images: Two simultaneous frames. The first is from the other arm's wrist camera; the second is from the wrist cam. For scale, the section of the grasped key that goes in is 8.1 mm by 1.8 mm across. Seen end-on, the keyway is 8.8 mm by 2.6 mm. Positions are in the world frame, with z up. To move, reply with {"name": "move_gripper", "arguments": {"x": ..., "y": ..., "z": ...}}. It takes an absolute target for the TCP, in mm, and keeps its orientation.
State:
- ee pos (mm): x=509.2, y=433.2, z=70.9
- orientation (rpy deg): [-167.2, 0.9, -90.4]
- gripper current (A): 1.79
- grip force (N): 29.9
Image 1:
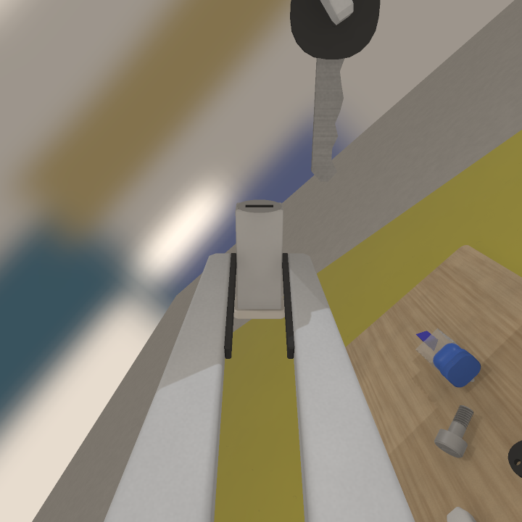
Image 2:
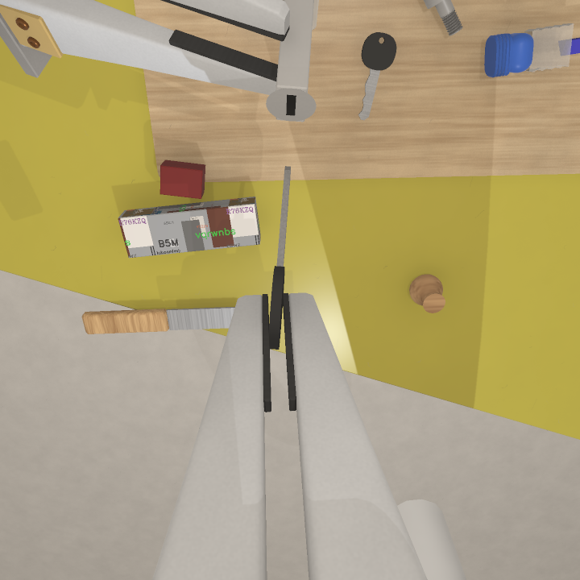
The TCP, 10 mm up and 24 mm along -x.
{"name": "move_gripper", "arguments": {"x": 485.2, "y": 433.2, "z": 80.9}}
